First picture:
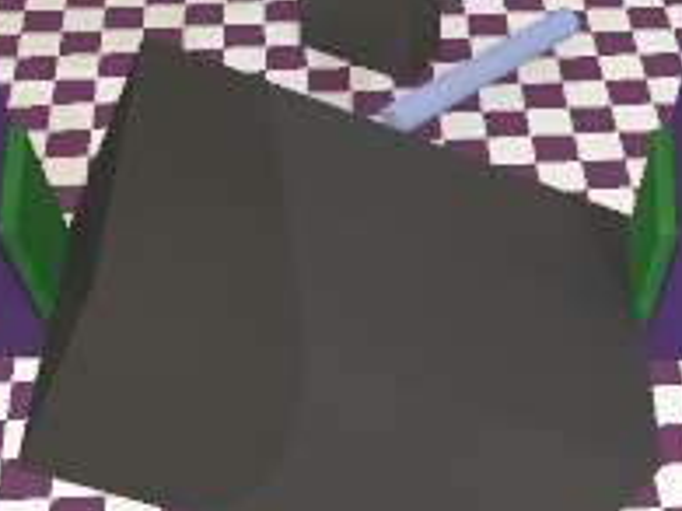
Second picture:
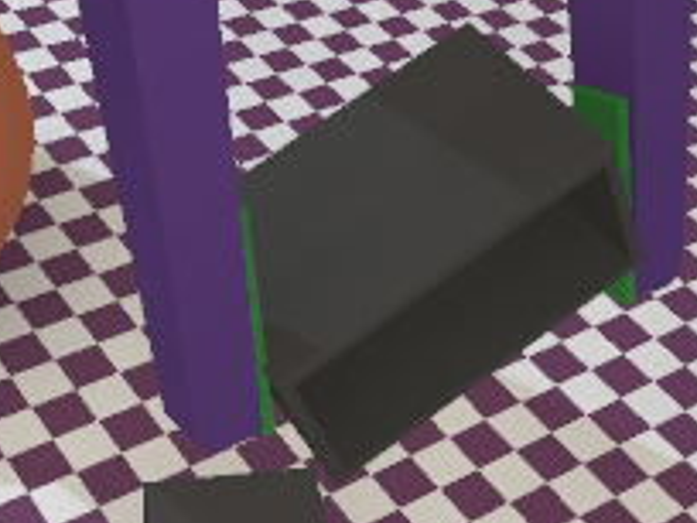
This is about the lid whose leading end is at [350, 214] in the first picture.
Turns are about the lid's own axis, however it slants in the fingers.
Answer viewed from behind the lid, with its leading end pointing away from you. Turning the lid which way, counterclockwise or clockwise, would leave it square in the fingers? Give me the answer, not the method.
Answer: counterclockwise
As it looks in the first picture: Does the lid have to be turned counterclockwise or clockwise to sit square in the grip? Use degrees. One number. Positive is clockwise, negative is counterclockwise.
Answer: -25
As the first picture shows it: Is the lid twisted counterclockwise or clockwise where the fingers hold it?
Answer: clockwise
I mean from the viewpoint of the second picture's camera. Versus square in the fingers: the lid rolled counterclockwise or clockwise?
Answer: counterclockwise
